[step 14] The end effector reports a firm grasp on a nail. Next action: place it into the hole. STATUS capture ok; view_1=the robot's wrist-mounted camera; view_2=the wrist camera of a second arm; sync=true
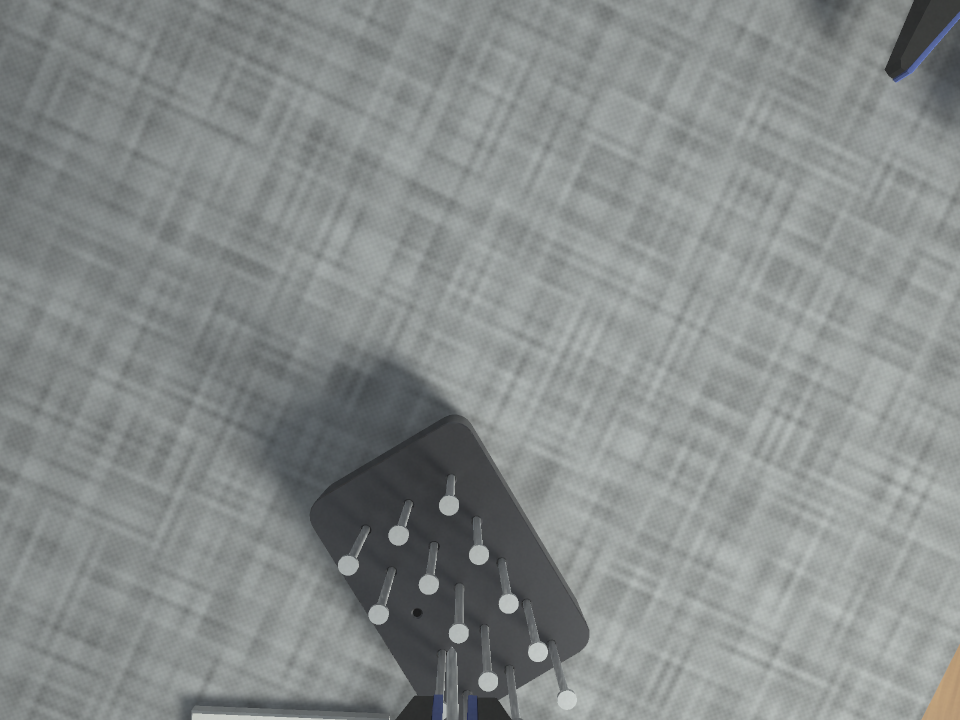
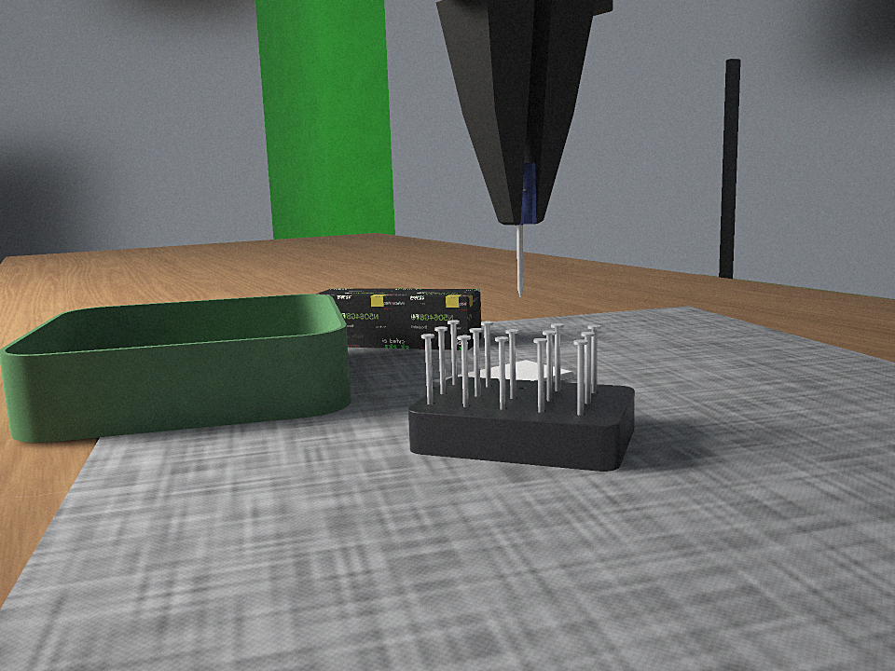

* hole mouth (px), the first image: [416, 613]
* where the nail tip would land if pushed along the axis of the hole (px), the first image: [454, 576]
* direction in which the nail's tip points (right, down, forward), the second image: [0.03, 0.97, 0.23]
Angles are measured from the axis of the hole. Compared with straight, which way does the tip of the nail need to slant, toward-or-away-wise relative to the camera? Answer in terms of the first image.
Toward the camera
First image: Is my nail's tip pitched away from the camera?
Yes.
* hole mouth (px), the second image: [522, 388]
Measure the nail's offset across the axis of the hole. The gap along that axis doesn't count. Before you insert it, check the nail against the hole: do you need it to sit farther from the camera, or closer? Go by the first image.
Farther
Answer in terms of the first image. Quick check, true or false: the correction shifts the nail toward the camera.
False
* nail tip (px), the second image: [520, 297]
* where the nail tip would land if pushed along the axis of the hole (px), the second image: [522, 398]
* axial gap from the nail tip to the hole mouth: 43.1 mm
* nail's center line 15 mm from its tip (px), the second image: [520, 261]
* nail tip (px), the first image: [451, 647]
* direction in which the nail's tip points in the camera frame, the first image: [-0.05, -0.01, 1.00]
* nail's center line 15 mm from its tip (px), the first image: [452, 679]
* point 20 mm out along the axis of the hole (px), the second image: [521, 343]
